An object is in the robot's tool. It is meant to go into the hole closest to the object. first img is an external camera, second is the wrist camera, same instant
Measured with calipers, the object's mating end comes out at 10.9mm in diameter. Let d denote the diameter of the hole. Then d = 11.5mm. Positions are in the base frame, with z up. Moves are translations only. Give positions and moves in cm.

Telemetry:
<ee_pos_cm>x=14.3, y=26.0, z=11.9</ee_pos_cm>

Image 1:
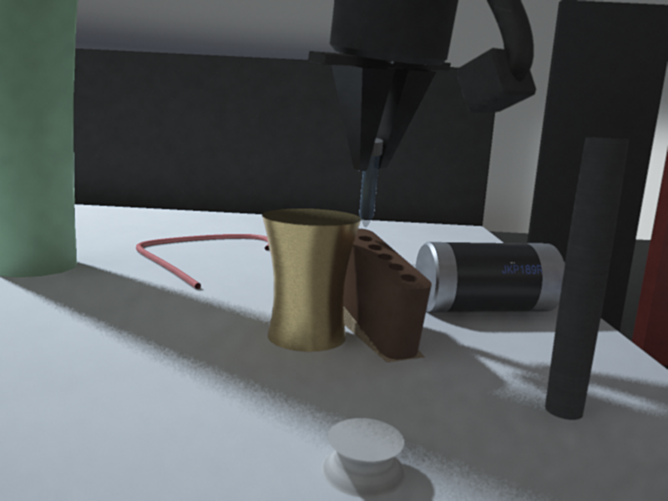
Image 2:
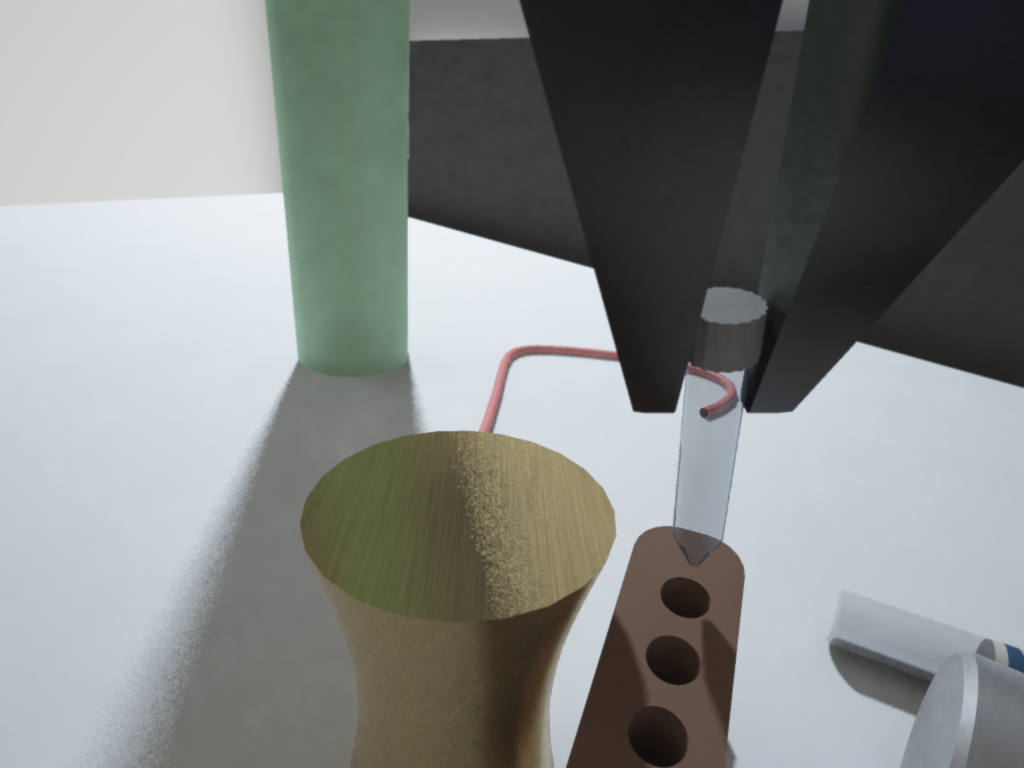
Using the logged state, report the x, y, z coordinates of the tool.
x=14.3, y=26.0, z=11.9
